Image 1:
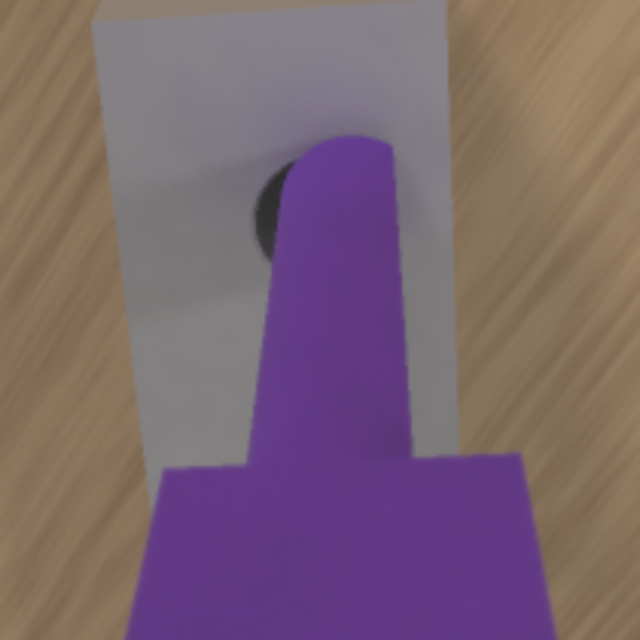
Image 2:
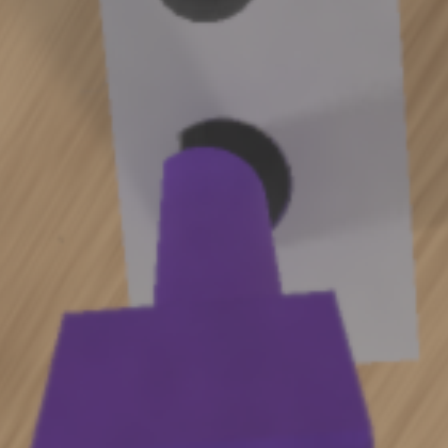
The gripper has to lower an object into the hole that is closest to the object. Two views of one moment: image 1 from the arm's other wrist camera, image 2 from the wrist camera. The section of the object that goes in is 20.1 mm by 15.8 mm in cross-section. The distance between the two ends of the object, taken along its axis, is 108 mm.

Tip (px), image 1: [354, 203]
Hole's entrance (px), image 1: [330, 223]
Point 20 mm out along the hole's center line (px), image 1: [337, 298]
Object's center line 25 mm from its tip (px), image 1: [353, 295]
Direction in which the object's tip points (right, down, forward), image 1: [0.00, -0.30, 0.95]
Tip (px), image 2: [204, 207]
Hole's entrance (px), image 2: [223, 184]
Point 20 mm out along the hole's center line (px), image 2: [217, 221]
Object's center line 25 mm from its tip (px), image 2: [205, 261]
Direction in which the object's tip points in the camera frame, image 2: [-0.01, -0.19, 0.98]
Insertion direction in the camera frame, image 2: [0.05, -0.18, 0.98]
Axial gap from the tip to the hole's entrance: 0.0011 m
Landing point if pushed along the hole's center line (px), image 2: [204, 205]
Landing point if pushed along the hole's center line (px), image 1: [353, 199]
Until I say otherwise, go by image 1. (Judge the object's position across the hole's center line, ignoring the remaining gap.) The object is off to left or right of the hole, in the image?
Right
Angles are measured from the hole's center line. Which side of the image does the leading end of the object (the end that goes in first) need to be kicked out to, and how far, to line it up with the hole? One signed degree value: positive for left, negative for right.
3.8°
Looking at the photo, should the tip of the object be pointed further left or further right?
It should be pointed further left.
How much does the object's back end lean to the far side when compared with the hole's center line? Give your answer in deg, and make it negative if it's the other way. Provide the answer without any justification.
-1.3
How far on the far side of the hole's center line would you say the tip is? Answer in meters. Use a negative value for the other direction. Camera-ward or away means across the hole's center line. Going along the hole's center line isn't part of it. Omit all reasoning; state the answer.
-0.0032
